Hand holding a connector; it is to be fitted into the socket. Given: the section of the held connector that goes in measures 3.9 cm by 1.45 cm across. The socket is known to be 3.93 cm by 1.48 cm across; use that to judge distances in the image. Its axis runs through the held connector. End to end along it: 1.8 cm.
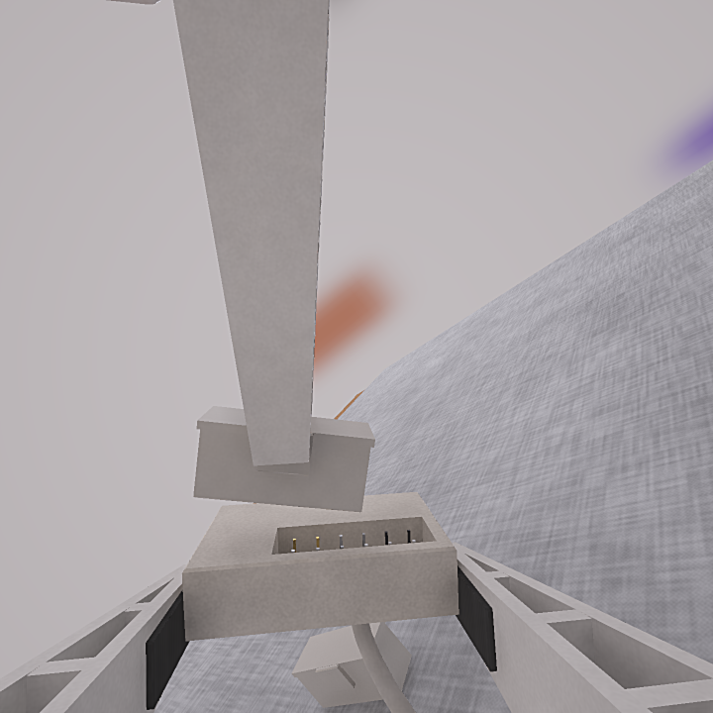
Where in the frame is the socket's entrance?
(352, 534)

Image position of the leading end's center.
(281, 492)

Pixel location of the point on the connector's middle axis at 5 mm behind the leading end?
(284, 473)

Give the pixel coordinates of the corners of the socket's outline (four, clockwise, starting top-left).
(277, 527), (421, 516), (436, 541), (271, 554)

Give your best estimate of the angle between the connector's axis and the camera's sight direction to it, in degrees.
66

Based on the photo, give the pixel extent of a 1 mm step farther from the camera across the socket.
1.8

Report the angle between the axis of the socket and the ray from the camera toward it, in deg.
66

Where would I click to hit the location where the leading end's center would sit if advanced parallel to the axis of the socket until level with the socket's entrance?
(283, 539)

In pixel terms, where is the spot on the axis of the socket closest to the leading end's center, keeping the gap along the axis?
(351, 487)

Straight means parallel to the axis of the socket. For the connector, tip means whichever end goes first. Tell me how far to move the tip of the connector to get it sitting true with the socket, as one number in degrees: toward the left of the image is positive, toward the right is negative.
-9°

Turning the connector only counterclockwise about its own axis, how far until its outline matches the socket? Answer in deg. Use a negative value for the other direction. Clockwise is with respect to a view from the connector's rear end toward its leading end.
0

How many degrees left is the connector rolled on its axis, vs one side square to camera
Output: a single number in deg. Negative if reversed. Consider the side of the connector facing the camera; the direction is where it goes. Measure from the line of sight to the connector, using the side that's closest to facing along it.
2

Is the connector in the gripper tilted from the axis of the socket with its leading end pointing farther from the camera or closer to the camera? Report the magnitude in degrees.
4° farther

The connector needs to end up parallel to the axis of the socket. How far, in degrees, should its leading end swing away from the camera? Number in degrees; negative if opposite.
-4

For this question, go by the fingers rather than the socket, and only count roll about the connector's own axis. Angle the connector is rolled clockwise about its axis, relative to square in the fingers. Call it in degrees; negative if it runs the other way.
0
